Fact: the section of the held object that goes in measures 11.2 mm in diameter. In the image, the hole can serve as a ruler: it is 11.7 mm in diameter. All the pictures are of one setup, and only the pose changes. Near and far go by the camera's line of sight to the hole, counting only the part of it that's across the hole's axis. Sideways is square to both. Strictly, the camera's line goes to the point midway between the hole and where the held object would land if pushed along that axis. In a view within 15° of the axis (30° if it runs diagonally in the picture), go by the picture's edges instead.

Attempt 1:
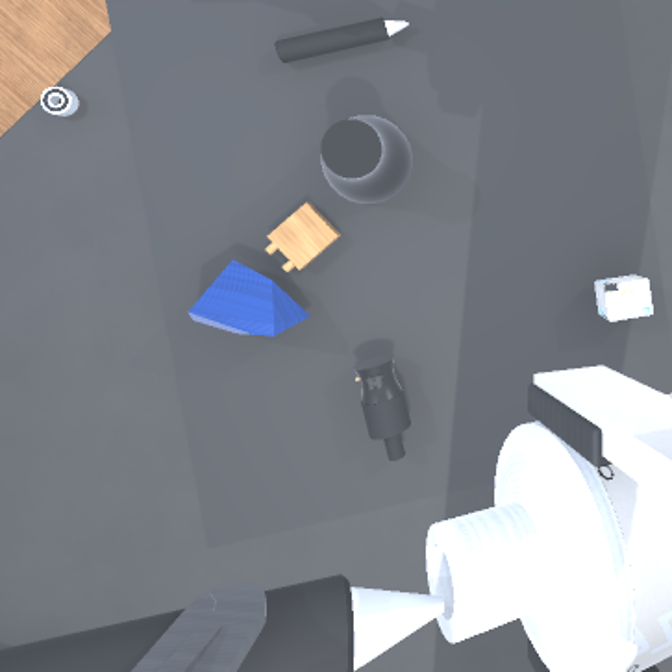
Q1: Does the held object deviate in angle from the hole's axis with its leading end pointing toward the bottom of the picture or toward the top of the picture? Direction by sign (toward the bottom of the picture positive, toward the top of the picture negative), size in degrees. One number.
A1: 4
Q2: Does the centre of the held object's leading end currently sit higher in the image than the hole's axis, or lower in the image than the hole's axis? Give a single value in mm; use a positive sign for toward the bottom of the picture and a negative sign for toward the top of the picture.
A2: 3
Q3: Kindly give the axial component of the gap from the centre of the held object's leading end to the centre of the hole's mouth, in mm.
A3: 1

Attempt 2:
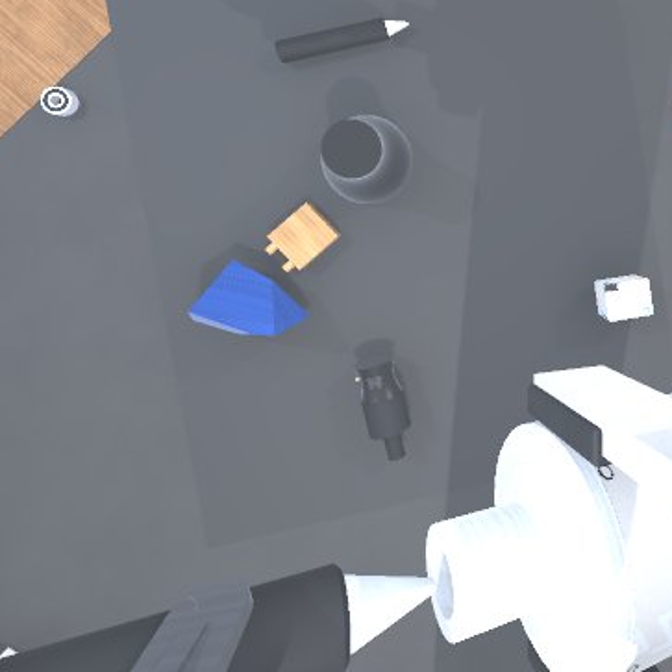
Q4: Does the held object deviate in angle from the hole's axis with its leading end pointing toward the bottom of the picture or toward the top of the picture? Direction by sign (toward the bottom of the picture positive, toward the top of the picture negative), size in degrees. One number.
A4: 0
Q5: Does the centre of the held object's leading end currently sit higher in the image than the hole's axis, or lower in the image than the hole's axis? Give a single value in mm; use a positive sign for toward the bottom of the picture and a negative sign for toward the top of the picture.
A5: 0
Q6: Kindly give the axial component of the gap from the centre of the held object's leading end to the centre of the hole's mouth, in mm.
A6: 2

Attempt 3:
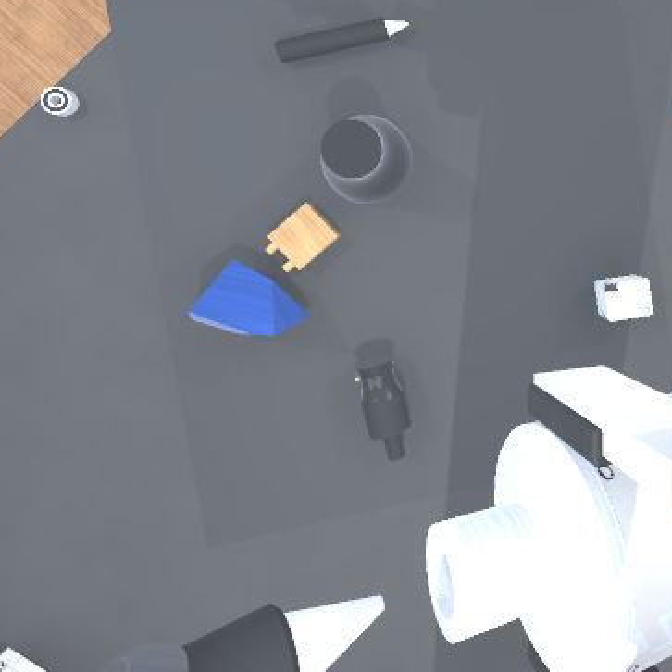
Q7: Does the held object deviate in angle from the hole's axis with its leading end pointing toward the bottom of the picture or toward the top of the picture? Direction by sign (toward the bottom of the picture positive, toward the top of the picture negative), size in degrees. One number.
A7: -10
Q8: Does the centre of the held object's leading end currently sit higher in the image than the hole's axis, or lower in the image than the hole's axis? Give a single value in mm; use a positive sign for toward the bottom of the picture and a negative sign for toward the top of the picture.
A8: 0
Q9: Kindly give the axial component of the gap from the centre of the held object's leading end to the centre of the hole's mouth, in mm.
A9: 11

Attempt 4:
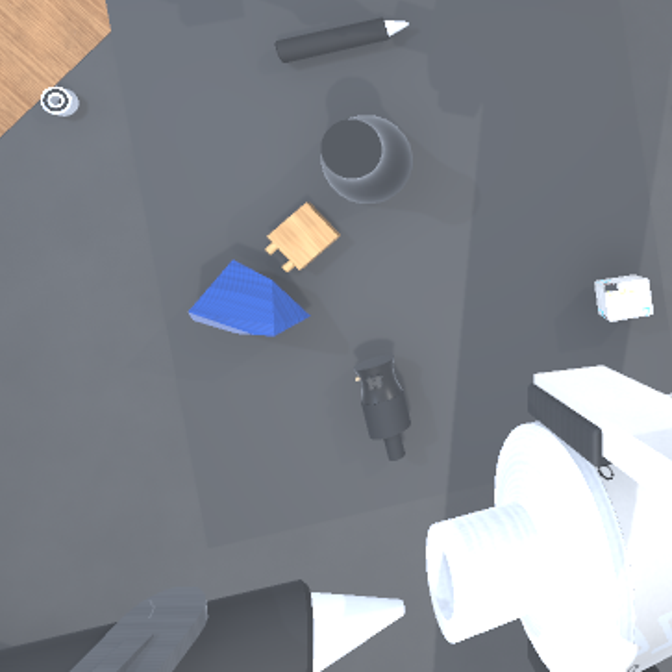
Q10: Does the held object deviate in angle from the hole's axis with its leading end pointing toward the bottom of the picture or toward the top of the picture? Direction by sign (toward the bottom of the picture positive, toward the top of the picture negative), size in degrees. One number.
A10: 3
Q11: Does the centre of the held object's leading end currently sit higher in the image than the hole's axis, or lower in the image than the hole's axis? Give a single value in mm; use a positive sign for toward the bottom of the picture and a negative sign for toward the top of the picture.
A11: 2
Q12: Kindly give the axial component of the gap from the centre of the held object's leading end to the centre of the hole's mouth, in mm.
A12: 7

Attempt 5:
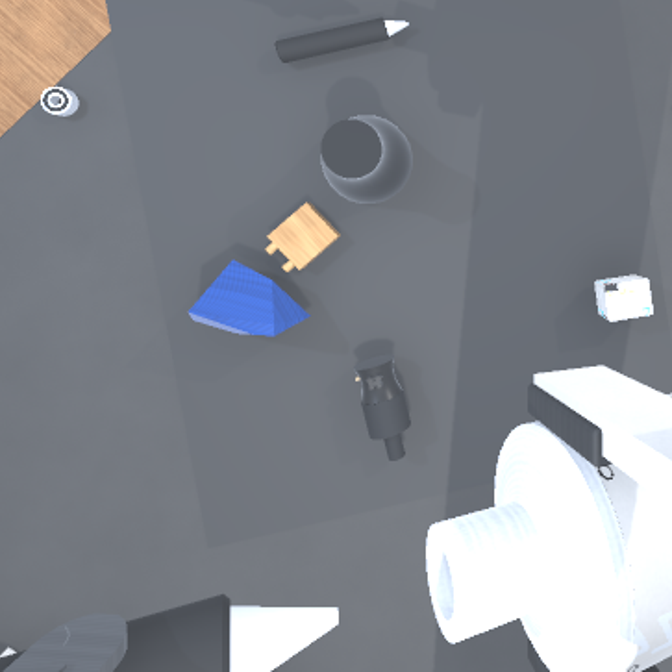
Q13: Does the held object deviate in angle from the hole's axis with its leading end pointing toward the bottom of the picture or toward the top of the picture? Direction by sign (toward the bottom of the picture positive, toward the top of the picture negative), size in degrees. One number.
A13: 0
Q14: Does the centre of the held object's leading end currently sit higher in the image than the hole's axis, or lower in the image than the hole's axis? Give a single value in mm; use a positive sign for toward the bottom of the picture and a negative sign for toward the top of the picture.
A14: 0
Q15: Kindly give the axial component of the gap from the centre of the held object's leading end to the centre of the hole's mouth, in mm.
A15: 18

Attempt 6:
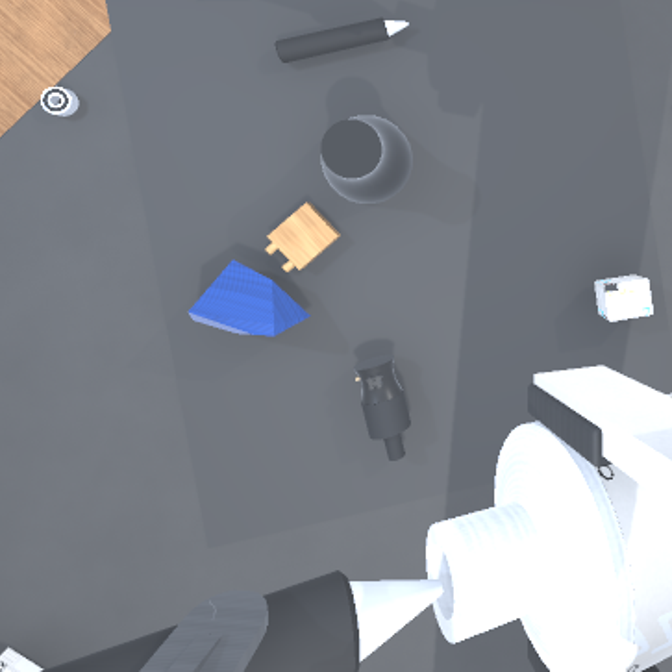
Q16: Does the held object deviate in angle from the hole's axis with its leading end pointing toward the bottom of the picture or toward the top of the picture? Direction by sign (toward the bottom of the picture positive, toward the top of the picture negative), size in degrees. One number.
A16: -2
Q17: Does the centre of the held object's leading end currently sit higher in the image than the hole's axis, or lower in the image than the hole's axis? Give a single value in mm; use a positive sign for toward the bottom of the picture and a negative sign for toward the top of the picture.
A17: 1
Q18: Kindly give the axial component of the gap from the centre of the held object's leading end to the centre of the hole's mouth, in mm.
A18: 1

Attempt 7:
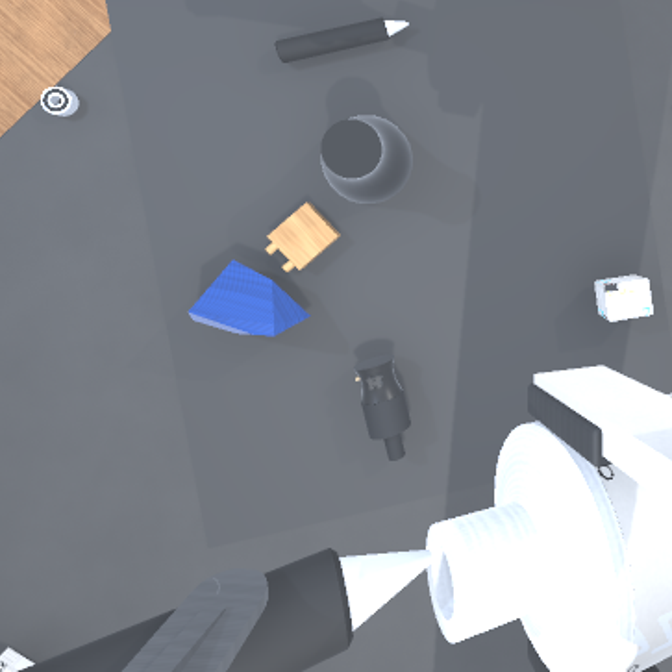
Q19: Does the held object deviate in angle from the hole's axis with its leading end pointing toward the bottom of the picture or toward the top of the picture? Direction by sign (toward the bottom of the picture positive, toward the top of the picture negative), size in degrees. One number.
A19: -6
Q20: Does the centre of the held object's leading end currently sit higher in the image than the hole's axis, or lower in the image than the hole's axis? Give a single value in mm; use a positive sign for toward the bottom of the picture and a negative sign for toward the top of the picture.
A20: -4
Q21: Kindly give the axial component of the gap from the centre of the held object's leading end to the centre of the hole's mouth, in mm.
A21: 1

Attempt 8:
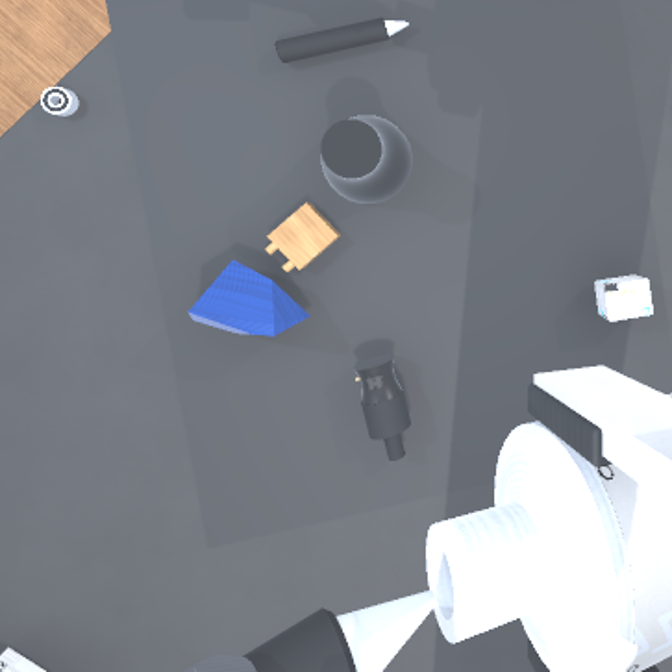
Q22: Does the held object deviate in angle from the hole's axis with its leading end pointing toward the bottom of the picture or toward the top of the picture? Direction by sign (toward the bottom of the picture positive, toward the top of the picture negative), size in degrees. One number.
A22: -14
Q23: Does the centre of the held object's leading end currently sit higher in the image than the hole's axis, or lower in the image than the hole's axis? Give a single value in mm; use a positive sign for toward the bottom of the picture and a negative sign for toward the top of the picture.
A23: 2
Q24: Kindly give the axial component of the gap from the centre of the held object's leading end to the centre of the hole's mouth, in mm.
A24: 3
